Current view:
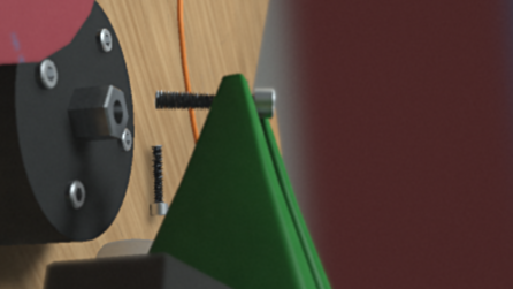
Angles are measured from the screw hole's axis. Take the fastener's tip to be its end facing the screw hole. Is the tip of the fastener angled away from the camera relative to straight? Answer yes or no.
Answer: no
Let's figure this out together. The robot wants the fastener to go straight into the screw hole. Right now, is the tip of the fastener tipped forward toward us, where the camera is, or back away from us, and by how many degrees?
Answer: Forward toward us, 12.2 degrees.
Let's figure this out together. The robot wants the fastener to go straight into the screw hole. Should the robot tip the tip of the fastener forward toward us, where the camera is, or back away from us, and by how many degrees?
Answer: Back away from us, 12.2 degrees.
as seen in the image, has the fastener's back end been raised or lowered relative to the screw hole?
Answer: it's been lowered.
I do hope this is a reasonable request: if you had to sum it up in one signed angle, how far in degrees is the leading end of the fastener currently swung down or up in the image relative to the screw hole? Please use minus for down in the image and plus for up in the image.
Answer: +6.8°
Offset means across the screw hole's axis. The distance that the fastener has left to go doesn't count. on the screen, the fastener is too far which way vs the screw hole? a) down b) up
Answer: b
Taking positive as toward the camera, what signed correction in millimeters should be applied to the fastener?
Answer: +2 mm
